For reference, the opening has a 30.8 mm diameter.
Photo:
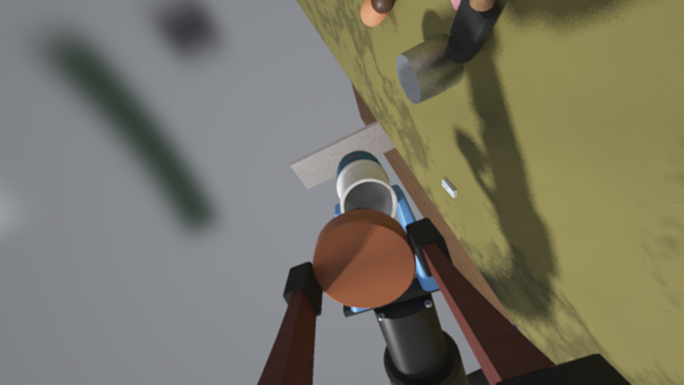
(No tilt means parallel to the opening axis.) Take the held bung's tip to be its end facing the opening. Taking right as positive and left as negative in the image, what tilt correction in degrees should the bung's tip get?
-3°
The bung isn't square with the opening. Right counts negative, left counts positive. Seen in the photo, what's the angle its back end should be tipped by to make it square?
-3°
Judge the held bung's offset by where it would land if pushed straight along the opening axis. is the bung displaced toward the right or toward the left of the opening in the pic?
toward the left
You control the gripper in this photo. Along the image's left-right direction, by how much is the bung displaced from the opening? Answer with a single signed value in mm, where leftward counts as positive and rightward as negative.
+7.5 mm
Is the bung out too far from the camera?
Yes
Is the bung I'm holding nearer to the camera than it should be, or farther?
It's farther than it should be.
